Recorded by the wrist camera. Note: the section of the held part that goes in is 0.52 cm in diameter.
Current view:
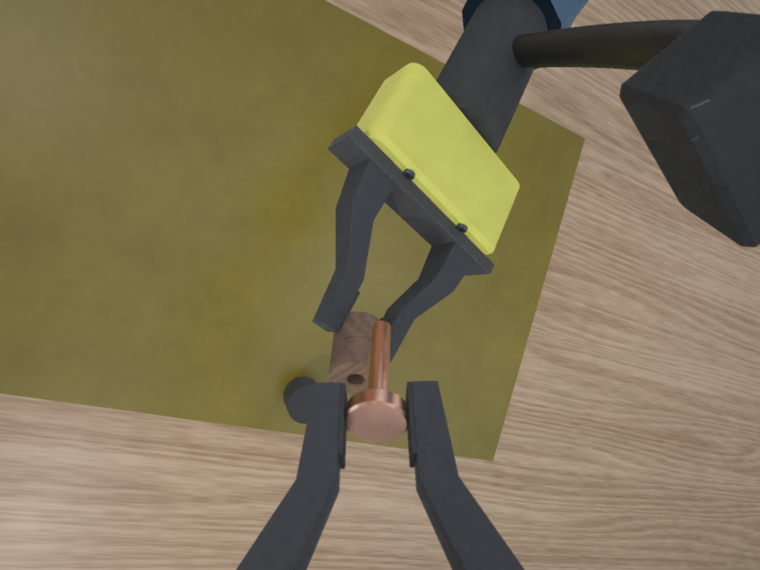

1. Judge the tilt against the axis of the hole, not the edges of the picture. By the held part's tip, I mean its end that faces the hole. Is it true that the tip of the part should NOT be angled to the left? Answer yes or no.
no
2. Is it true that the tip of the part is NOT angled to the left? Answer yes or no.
yes
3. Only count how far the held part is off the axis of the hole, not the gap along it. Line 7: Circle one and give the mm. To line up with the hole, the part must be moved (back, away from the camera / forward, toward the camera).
Back, away from the camera, 28 mm
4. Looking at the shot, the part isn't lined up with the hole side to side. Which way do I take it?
Left
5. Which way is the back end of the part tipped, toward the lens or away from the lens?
Toward the lens
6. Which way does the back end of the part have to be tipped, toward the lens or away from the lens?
Away from the lens
